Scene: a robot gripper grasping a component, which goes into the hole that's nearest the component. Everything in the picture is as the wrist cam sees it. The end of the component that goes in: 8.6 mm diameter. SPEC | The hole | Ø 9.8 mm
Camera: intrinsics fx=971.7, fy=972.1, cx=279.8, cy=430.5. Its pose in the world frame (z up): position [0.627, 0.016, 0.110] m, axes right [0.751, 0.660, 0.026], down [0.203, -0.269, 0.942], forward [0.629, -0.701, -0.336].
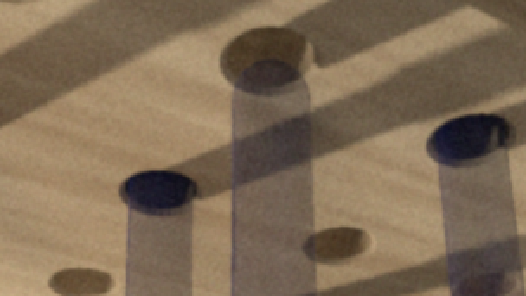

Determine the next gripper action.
It's lined up and straight, so push it straight in.

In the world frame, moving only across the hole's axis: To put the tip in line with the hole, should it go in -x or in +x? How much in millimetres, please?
0 mm

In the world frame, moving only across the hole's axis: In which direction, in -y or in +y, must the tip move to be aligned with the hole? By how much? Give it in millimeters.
0 mm

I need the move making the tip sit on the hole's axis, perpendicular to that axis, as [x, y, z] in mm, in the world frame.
[0.1, -0.1, 0.0]

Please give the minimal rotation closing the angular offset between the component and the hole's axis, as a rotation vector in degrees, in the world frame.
[0, 1, 0]

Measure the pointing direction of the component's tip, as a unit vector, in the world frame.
[0.01, 0.01, -1.00]
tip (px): (270, 69)
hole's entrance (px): (270, 63)
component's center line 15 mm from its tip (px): (272, 185)
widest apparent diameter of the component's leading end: 35 px
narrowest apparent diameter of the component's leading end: 24 px
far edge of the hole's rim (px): (271, 92)
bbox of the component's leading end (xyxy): [253, 57, 288, 81]
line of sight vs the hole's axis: 50°
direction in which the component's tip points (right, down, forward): [-0.02, -0.94, 0.34]
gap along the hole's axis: 1 mm
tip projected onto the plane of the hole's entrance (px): (270, 62)
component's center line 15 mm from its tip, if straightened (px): (273, 185)
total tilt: 1°
